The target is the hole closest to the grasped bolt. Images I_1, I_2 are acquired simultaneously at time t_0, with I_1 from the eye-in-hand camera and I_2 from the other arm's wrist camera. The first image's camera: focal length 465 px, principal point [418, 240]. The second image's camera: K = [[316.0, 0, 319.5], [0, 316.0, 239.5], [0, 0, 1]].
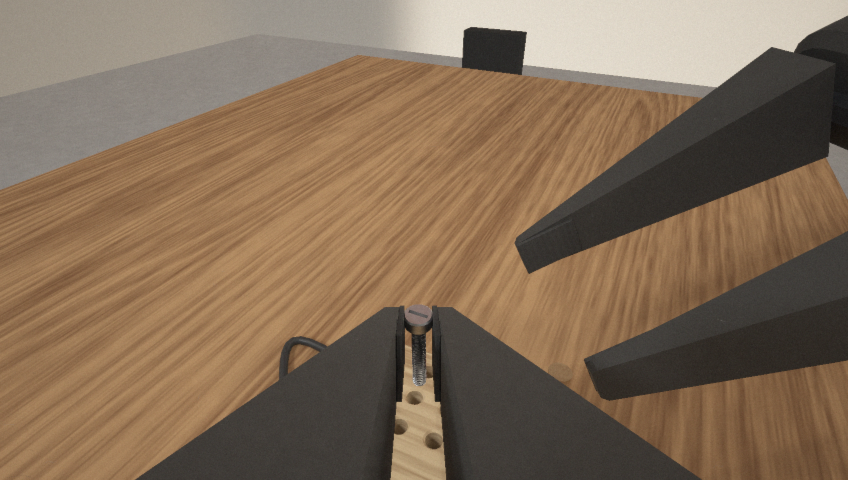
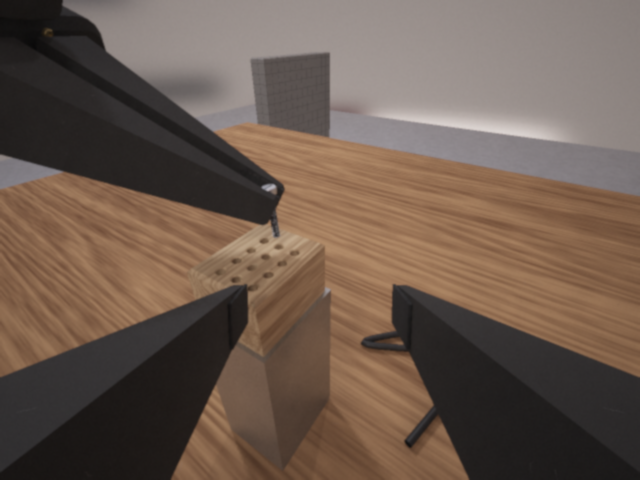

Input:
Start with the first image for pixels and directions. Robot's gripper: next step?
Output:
Swing the grasped bolt's back end 4 degrees away from the camera, pivoting on its leading end. Move the grasped bolt 1 mm left. Then push it straight in.
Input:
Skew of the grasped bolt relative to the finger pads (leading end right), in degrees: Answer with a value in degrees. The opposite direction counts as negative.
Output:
1
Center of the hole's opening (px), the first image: [414, 396]
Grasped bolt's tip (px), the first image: [419, 381]
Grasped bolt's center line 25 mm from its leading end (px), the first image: [418, 322]
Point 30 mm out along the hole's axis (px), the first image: [414, 323]
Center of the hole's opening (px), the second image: [279, 246]
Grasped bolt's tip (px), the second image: [276, 236]
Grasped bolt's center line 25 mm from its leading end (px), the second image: [269, 192]
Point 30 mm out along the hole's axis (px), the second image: [274, 196]
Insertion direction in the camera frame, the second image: [0.01, 0.83, 0.55]
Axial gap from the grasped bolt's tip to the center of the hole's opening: 7 mm
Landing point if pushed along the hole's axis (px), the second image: [277, 247]
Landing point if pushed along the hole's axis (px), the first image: [419, 397]
